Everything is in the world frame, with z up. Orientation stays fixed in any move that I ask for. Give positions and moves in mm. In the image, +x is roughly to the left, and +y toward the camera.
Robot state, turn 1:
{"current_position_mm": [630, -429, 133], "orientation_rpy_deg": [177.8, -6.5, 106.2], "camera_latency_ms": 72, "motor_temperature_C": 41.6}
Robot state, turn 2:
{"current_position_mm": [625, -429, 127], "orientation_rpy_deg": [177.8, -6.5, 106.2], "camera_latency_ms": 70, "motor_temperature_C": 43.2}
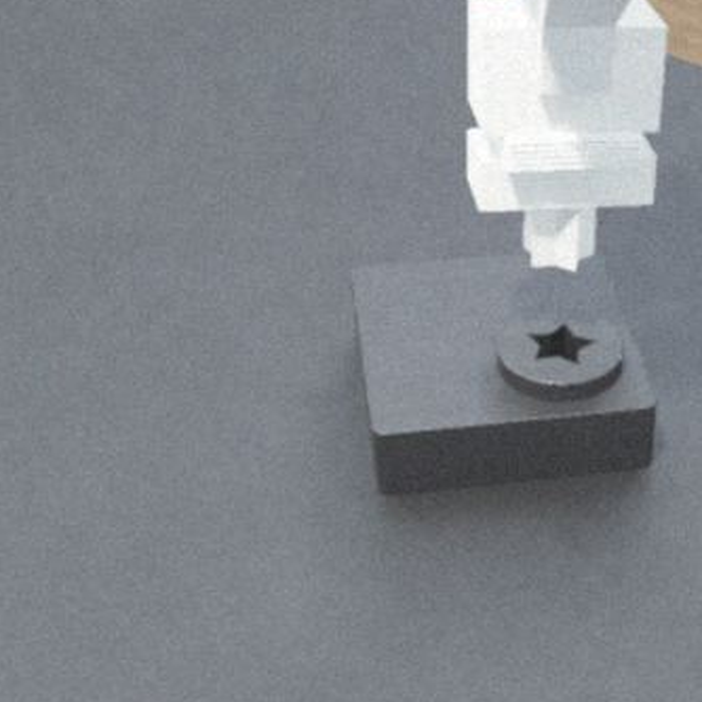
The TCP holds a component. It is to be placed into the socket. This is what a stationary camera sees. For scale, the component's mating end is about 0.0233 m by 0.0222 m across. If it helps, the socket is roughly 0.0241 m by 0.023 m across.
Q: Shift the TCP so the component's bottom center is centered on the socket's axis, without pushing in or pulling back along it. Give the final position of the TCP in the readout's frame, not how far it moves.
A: [623, -420, 127]
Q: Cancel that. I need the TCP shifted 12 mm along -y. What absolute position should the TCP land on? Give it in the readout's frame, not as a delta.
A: [625, -441, 127]
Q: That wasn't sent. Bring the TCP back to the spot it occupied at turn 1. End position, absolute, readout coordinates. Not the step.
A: [630, -429, 133]
